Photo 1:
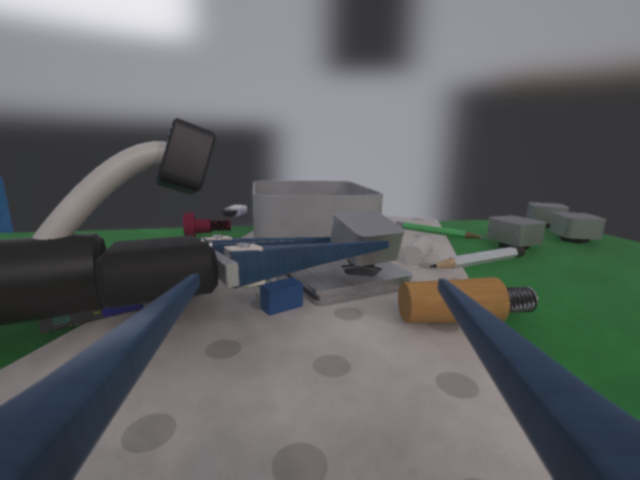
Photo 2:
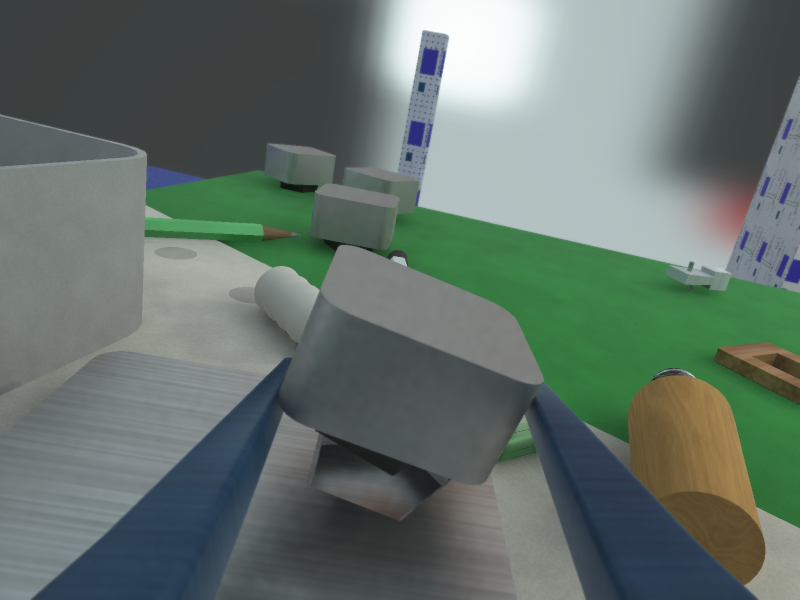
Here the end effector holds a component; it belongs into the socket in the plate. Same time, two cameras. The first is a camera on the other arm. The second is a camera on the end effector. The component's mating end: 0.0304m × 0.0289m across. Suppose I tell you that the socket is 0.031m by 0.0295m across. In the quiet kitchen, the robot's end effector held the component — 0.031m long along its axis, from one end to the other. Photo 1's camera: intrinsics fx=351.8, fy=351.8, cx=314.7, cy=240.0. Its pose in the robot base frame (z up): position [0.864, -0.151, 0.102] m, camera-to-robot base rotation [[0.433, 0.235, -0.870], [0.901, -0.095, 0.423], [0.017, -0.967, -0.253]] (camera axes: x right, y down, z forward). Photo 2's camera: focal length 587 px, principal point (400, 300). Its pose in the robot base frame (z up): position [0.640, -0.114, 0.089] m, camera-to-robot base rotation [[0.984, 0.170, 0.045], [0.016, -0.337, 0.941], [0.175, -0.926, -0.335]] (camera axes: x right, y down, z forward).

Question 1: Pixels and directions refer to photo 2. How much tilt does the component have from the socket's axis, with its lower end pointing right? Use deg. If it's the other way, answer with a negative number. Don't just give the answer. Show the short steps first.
Lower end at (374, 427)
30 mm back along its center line: (430, 309)
If it were straight, that would be at (398, 299)
The difference has a component of 33.5 px right
At about 4.98 px/mm, that's 33.5 / 4.98 = 6.7 mm
Its top leans asin(6.7 / 30) = 13° that way, so its lower end points left
Final answer: -13

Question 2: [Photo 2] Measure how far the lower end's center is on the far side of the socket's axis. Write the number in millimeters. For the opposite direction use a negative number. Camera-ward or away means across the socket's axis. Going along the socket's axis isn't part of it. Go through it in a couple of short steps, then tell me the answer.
Photo 2: lower end at (374, 427), socket at (377, 465)
Photo 1: lower end at (361, 257), socket at (361, 269)
Let g be the gap along the axis, d the offset away from photo 2's camera, and s the offset to the right in photo 2
s ≈ -2.2 mm
In photo 2 it looks 7.6 mm out along the axis: 0.82 g + 0.58 d + 0.01 s = 7.6
In photo 1 it looks -0.3 mm across the axis (right is positive): 0.86 d + 0.51 s = -0.3
Solving: g = 8.6 mm, d = 1.0 mm
Final answer: 1.0
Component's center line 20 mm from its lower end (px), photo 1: (365, 234)
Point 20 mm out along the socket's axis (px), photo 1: (362, 244)
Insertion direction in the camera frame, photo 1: [-0.02, 0.97, 0.25]
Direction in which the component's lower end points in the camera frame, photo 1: [-0.11, 0.89, 0.44]
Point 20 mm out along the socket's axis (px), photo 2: (392, 385)
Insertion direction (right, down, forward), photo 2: [-0.18, 0.93, 0.33]
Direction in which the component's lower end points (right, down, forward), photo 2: [-0.39, 0.86, 0.32]
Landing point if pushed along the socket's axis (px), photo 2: (367, 460)
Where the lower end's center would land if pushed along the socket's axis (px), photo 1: (360, 268)

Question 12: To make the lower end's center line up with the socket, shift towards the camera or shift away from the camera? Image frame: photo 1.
Towards

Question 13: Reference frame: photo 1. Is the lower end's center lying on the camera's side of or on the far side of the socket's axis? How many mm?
2.4 mm to the far side
